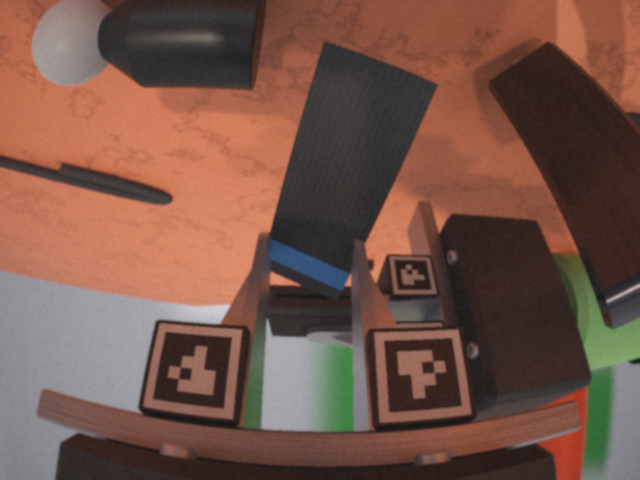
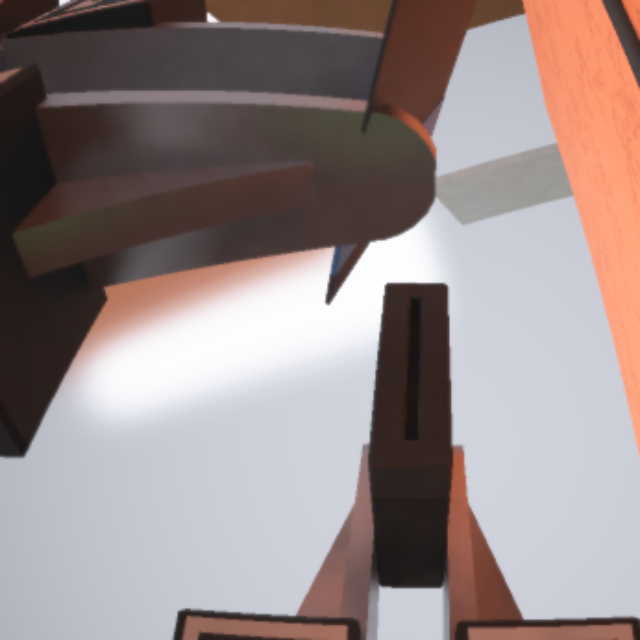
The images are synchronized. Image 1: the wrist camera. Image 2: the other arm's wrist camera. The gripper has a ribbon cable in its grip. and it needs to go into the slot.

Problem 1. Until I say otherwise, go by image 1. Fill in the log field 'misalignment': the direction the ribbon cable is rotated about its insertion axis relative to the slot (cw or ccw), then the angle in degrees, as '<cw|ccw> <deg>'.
cw 19
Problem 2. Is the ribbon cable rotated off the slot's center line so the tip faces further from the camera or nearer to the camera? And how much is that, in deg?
nearer, 13 degrees
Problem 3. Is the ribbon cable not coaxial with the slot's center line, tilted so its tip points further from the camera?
no
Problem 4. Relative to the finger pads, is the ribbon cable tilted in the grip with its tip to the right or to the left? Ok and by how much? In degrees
left, 15 degrees
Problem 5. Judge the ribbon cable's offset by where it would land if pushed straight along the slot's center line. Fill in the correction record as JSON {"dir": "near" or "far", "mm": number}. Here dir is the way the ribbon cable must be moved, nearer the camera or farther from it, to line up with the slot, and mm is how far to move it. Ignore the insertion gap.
{"dir": "far", "mm": 3.5}
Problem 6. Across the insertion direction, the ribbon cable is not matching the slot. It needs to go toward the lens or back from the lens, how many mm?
Back from the lens, 3.5 mm.
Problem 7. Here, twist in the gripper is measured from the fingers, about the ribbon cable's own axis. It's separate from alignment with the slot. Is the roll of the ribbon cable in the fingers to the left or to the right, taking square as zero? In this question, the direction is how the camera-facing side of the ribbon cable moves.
left
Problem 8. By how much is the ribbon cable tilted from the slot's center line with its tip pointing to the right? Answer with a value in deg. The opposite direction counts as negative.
-16
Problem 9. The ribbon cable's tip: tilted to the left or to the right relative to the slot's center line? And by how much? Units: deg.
left, 16 degrees
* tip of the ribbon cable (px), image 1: [298, 283]
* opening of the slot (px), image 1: [313, 296]
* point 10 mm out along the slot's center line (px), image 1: [313, 278]
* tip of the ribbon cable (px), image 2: [377, 229]
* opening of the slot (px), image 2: [413, 358]
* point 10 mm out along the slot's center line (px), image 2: [414, 278]
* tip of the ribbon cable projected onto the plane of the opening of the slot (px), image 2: [380, 335]
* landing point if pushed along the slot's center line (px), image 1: [300, 307]
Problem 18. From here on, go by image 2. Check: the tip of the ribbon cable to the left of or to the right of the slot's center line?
left
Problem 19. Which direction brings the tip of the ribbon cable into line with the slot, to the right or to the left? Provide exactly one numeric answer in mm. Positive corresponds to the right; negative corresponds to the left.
3.4
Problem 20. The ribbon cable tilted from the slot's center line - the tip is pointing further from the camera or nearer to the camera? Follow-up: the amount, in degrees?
further, 16 degrees
